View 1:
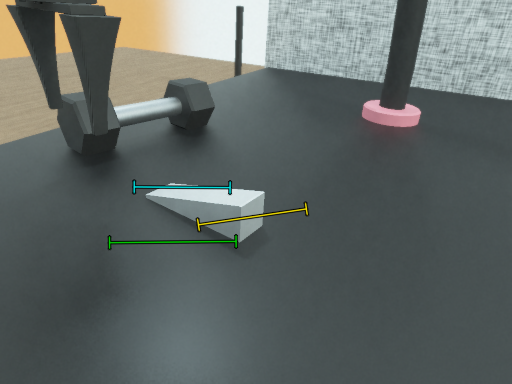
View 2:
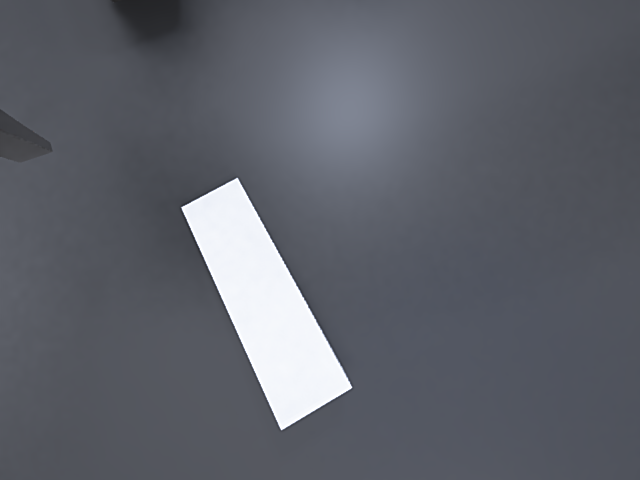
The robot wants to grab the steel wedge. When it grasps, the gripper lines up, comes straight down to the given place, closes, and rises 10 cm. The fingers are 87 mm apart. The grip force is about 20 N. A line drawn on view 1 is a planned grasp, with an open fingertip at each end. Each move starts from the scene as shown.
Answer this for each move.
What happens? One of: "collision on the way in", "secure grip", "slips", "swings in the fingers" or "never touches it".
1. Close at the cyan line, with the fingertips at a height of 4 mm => slips
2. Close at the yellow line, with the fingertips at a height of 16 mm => slips
